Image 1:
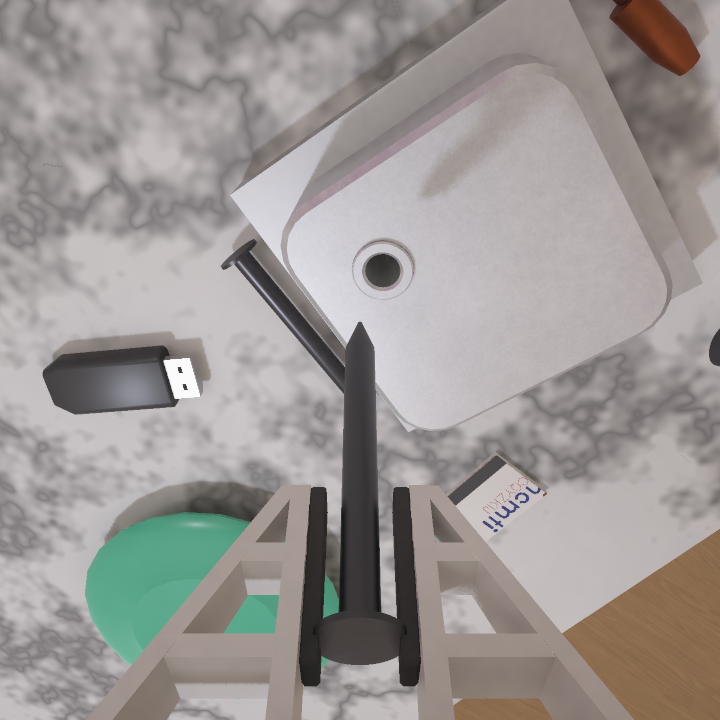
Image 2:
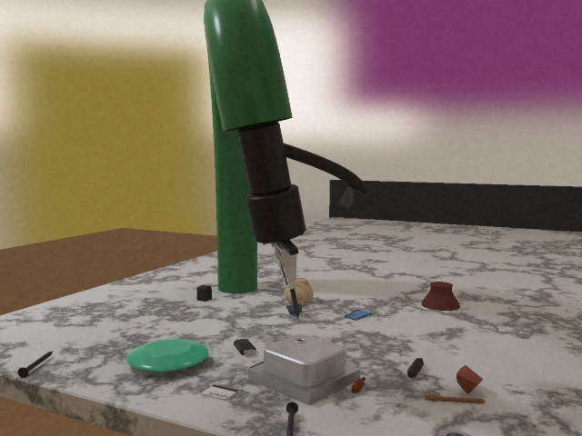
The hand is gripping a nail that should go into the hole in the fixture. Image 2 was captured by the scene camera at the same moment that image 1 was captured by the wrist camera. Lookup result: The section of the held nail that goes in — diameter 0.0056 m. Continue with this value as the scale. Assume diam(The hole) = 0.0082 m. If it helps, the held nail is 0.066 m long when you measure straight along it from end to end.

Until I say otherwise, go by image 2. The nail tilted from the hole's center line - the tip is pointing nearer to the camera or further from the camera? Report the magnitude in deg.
Further, 7 deg

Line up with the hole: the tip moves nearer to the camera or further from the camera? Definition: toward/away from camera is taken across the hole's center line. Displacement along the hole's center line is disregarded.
Nearer

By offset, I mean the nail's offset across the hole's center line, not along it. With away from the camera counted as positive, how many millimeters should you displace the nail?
-3 mm

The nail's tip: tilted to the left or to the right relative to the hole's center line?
Right

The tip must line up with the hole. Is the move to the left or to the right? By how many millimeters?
Right, 2 mm

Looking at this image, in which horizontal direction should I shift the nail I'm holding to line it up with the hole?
To the right.
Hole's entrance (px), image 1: (382, 272)
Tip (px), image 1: (359, 323)
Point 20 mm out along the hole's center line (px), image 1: (378, 307)
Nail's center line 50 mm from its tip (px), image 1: (359, 533)
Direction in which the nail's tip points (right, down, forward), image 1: [0.00, -0.65, 0.76]
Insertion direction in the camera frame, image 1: [0.07, -0.48, 0.88]
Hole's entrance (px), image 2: (300, 339)
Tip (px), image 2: (298, 319)
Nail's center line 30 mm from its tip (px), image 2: (293, 295)
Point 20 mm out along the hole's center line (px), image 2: (300, 323)
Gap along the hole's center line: 24 mm
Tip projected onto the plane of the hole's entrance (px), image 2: (298, 339)
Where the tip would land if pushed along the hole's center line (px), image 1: (367, 278)

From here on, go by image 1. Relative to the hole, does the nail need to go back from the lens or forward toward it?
Forward toward the lens, 2 mm.
